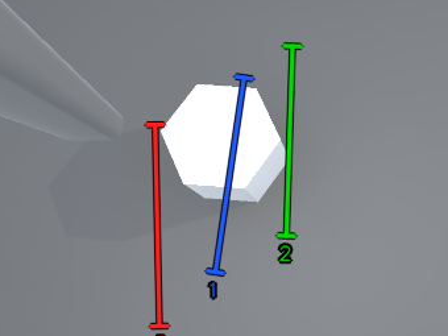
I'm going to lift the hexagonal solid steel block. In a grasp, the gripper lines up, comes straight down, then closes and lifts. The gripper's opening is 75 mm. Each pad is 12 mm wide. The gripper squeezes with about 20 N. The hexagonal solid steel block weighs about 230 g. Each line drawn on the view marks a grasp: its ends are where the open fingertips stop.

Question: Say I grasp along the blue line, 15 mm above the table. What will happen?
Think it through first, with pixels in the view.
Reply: Open fingertips: (215, 272) and (244, 77)
Way in: clear.
The fingers overlap it by 9 mm from their tips.
Width at the pads: 37 mm
Once gripped, the pads press on it head-on.
Weight: about 230 g
Center of mass: (229, 145), 3 mm horizontally from the middle of where it's gripped
The pads can hold that.
Answer: It's held firmly, and lifts cleanly.
